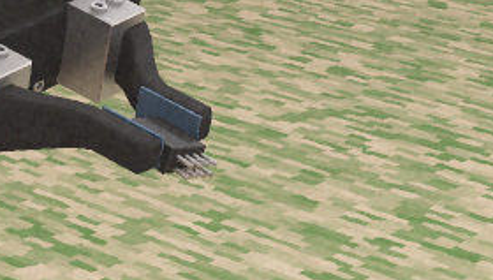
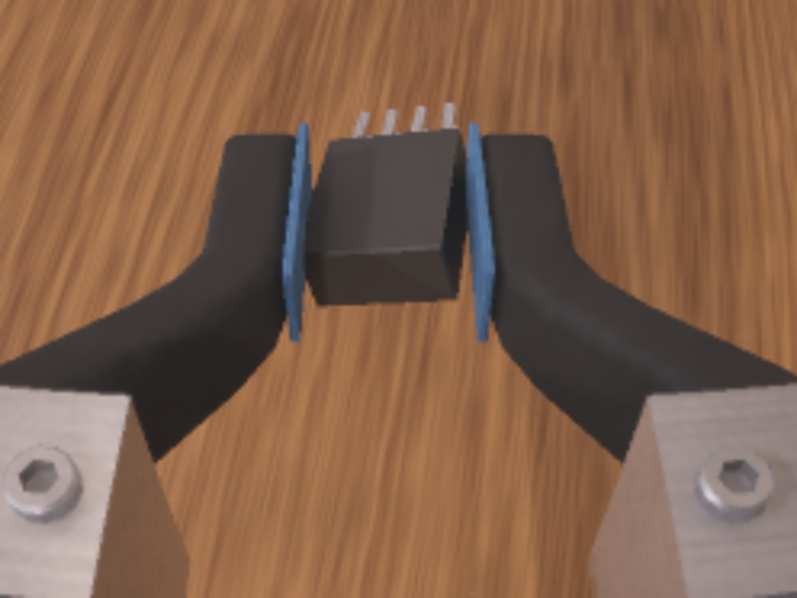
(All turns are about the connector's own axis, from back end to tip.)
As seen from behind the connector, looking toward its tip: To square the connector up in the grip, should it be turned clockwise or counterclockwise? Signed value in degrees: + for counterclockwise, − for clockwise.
-14
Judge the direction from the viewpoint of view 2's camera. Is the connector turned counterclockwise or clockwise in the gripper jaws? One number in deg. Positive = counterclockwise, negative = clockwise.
14
